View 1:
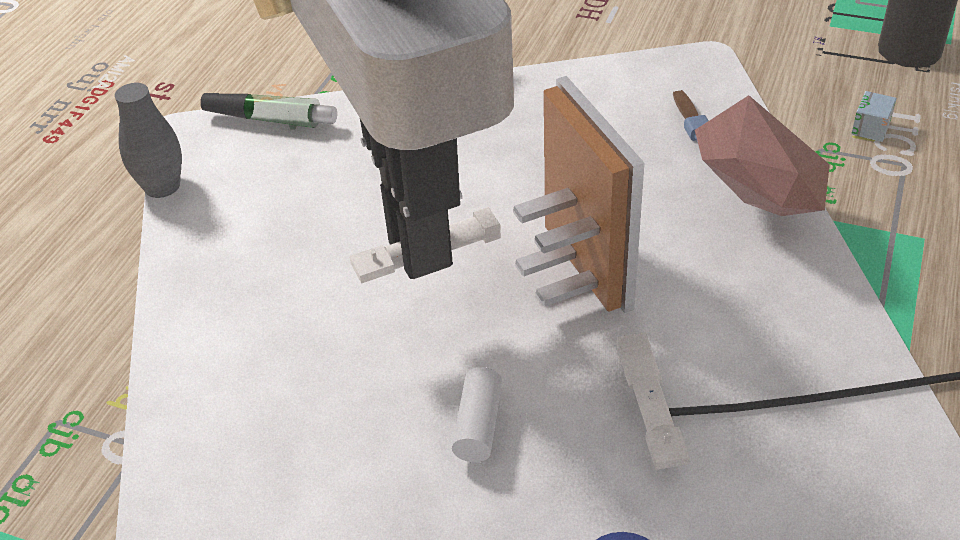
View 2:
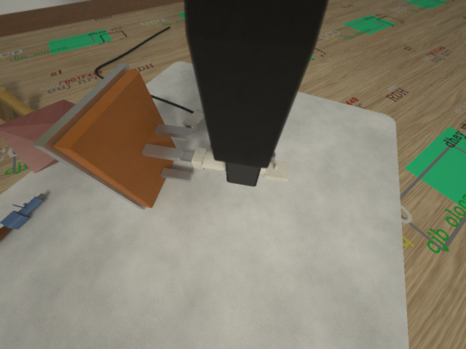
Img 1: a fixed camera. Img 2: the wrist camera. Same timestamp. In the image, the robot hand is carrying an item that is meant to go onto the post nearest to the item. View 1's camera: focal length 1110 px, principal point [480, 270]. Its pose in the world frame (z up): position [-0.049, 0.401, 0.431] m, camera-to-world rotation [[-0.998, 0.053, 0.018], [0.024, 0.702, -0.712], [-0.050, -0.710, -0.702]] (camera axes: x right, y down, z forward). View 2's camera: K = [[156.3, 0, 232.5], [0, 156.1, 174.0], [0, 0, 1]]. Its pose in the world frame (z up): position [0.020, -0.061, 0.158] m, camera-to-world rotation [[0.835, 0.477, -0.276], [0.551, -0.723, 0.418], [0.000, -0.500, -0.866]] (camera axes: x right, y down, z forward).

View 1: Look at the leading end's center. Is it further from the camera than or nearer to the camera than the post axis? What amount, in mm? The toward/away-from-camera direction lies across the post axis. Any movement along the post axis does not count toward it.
0.0 mm

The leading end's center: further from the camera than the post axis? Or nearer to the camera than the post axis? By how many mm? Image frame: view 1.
0.0 mm
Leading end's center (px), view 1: [494, 222]
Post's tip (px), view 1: [516, 215]
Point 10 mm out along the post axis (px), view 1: [498, 221]
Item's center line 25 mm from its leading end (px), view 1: [449, 237]
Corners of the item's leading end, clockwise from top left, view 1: [488, 206], [500, 223], [501, 238], [489, 221]
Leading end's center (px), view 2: [195, 157]
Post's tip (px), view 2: [181, 155]
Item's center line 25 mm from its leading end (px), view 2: [224, 162]
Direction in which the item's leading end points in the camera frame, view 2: [-0.98, -0.16, 0.09]
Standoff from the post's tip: 12.0 mm
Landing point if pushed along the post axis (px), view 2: [181, 155]
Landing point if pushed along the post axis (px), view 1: [516, 215]
